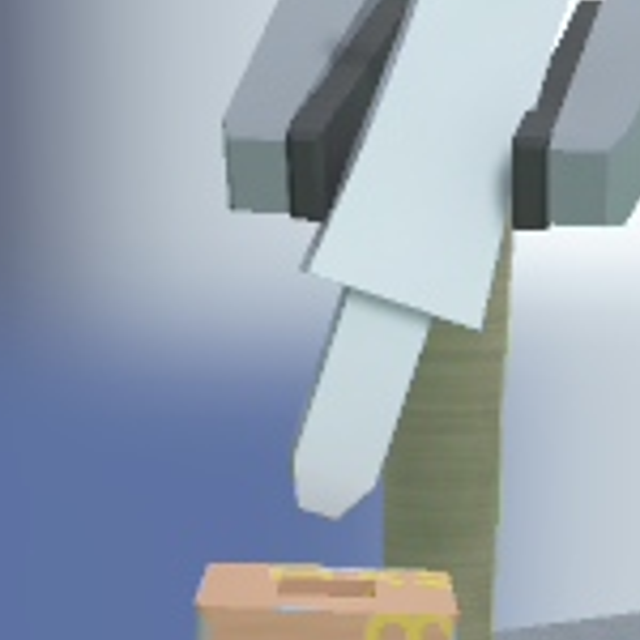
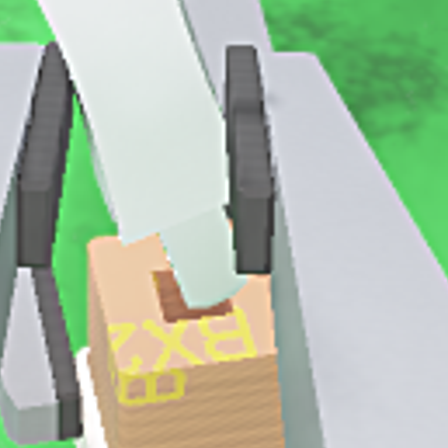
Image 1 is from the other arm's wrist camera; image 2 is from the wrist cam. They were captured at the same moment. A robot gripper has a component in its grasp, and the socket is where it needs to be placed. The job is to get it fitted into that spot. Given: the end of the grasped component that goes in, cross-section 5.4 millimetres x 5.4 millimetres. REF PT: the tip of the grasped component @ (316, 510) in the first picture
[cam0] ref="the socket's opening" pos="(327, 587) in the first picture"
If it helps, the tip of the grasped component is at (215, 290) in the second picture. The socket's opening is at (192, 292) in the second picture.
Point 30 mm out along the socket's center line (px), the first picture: (346, 100)
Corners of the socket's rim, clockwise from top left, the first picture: (280, 577), (374, 581), (375, 598), (277, 594)
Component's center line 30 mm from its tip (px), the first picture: (468, 59)
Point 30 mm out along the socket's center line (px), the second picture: (206, 21)
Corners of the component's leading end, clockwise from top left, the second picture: (197, 285), (224, 274), (234, 296), (206, 307)
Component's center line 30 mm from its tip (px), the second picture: (125, 47)
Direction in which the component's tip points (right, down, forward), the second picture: [0.24, 0.74, 0.63]
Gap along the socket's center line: 4.3 mm
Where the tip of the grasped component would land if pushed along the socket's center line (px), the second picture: (213, 326)
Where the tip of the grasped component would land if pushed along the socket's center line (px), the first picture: (313, 576)
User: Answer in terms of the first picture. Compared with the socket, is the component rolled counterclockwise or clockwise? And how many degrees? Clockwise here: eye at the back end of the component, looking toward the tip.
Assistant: Counterclockwise, 5.3°
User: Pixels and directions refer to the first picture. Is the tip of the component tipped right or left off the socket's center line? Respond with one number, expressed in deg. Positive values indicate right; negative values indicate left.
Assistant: -16.3
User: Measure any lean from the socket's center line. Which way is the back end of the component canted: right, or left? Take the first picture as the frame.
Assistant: It's canted right.
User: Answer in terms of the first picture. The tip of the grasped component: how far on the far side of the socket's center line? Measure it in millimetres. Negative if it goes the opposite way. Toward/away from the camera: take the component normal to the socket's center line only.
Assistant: 4.0
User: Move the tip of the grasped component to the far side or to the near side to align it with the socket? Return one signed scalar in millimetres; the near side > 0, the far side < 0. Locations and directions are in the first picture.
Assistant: 4.0
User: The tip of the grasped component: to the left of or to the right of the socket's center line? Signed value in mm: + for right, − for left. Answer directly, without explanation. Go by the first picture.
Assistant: -0.9
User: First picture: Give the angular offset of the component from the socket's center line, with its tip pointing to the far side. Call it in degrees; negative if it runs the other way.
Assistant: -2.9
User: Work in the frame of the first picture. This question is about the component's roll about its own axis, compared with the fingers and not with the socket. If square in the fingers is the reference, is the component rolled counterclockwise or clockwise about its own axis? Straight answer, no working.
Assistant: Counterclockwise
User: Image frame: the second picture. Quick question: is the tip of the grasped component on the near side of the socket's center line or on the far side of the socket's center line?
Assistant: Near side
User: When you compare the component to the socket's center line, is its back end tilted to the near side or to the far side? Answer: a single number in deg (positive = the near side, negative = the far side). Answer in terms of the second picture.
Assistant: 7.3
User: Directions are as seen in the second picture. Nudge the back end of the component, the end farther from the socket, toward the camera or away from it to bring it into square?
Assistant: Away from it
